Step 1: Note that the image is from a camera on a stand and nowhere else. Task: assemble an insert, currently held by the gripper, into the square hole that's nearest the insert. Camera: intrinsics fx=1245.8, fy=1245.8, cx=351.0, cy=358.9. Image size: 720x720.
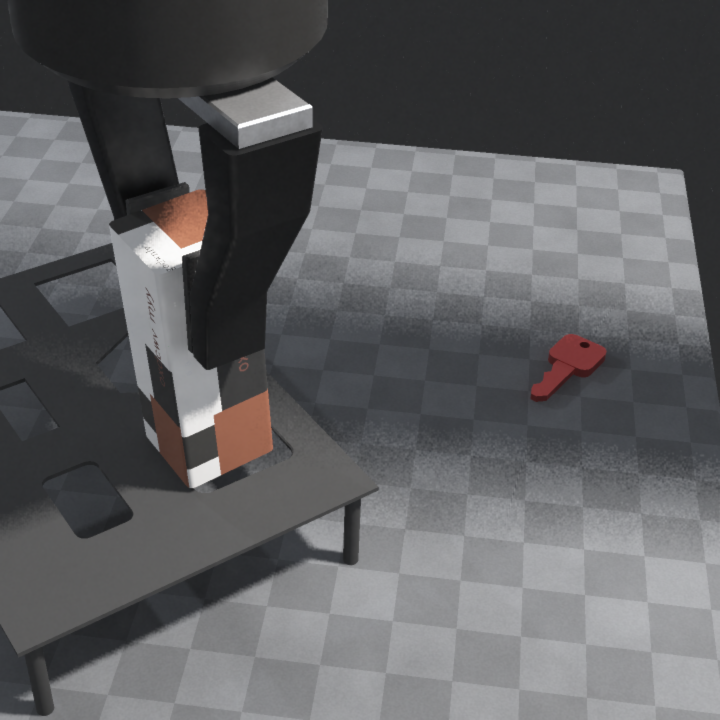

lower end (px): (209, 441)
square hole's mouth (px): (222, 442)
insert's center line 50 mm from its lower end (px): (192, 314)
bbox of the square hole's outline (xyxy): [148, 394, 297, 495]
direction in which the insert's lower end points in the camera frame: [0.02, 0.76, 0.65]
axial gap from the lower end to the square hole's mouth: 3 mm
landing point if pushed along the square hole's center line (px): (209, 448)
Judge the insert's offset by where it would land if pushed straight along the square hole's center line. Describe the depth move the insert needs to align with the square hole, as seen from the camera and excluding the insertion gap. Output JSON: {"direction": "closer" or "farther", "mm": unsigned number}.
{"direction": "farther", "mm": 2}
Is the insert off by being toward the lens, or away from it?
Toward the lens, 2 mm.
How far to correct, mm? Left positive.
-4 mm
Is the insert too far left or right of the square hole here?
left
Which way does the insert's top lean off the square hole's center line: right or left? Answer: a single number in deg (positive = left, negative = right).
3
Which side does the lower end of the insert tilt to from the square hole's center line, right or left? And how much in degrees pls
right, 3 degrees
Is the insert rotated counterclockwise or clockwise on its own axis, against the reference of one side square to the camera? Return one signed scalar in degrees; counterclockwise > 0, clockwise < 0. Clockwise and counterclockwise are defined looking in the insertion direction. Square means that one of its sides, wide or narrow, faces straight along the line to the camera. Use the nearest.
24
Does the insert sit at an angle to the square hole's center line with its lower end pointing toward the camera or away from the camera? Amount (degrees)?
away, 2 degrees
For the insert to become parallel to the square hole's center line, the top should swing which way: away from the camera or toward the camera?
away
